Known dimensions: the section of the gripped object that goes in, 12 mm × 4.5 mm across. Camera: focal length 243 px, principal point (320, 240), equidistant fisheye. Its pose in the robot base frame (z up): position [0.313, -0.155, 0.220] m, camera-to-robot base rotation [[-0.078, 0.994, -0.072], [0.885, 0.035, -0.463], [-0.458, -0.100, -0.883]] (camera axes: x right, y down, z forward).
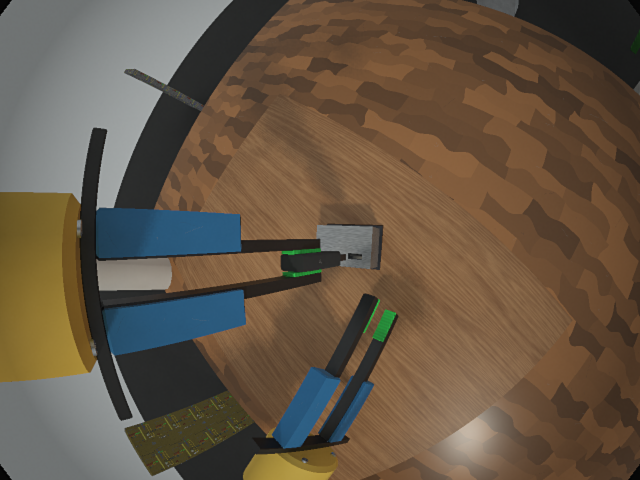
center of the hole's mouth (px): (354, 256)
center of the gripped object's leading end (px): (338, 257)
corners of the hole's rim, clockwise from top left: (348, 252), (362, 254), (361, 260), (347, 258)
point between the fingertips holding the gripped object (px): (315, 260)
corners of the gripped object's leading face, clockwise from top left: (331, 253), (346, 253), (346, 260), (332, 259)
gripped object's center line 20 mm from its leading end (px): (322, 259)
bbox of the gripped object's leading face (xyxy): [331, 253, 346, 260]
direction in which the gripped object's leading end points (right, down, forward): [0.61, -0.01, 0.80]
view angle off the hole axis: 20°
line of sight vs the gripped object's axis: 33°
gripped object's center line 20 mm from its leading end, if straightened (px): (326, 258)
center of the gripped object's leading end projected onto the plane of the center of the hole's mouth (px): (354, 255)

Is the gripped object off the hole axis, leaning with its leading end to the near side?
yes

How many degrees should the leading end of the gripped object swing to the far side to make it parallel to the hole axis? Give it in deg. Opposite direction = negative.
10

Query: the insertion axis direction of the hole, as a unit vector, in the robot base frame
[-0.07, 0.00, -1.00]

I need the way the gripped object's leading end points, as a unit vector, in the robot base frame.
[-0.12, 0.17, -0.98]

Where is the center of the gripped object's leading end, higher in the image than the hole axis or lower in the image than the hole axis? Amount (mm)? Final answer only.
0.8 mm higher
